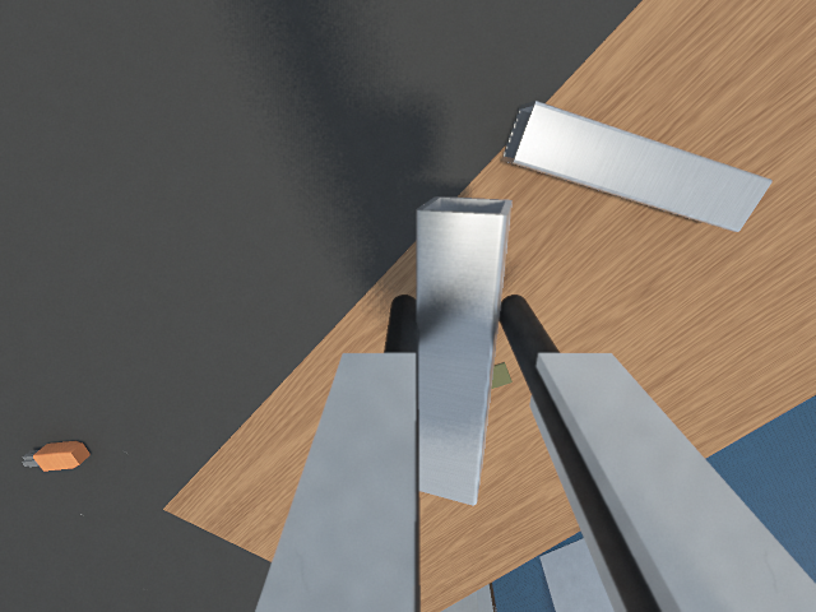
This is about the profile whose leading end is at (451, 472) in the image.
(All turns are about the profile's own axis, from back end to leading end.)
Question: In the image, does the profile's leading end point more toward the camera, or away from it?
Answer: away
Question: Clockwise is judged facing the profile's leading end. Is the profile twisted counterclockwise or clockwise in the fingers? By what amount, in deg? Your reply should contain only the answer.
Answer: counterclockwise, 17°
